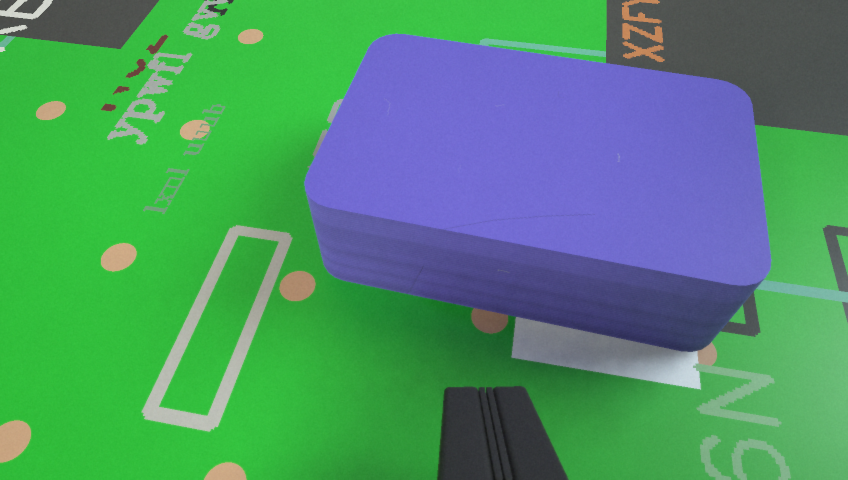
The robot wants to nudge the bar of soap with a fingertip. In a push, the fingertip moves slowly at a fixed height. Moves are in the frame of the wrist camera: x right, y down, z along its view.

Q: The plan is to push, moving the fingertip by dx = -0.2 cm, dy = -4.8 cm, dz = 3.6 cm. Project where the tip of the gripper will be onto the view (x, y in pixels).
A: [459, 172]

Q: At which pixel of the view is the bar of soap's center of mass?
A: [531, 179]

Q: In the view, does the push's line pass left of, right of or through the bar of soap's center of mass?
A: Left of it

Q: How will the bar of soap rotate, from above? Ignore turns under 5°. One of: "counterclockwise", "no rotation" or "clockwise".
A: clockwise

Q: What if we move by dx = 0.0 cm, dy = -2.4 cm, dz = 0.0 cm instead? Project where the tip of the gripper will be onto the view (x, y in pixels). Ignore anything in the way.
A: [484, 293]
